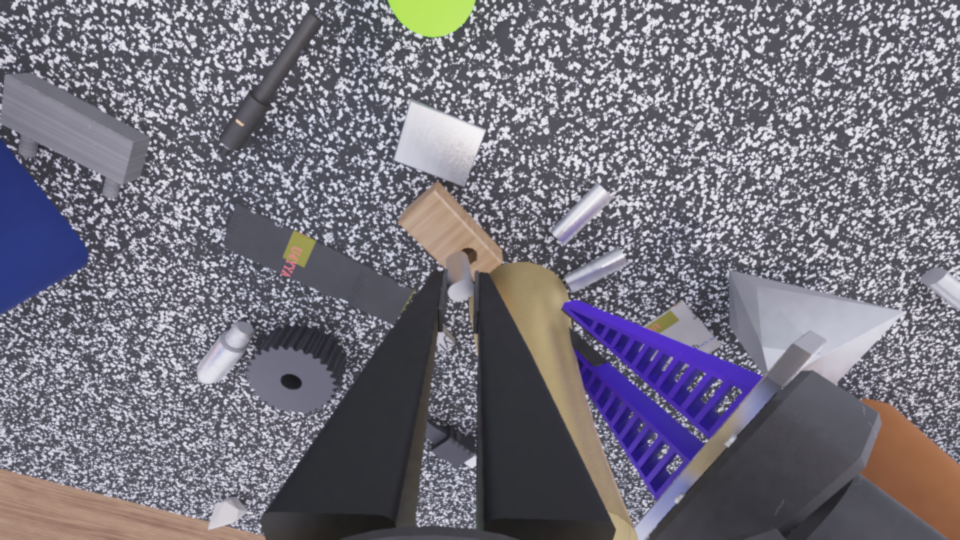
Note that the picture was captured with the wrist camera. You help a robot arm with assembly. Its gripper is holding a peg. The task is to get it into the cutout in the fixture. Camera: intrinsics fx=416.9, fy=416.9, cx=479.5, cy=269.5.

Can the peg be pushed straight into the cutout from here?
No. Swing the peg's rear end 6° left and 6° farther from the camera, pivoting on its tip. Twist it 13° counterclockwise, as seen from its rear end. Shift the peg 5 mm right and 4 mm farther from the camera. Then slide it straight in.
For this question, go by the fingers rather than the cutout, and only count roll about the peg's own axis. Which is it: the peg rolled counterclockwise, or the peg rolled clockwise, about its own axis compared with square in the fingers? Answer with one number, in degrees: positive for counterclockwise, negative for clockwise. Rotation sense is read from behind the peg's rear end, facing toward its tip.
31
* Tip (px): [456, 260]
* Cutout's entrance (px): [466, 257]
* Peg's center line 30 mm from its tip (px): [460, 285]
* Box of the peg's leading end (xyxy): [445, 251, 468, 270]
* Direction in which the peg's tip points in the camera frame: [-0.11, -0.39, 0.92]
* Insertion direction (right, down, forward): [0.00, -0.48, 0.88]
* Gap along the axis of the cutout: 12 mm
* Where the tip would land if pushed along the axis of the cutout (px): [457, 250]
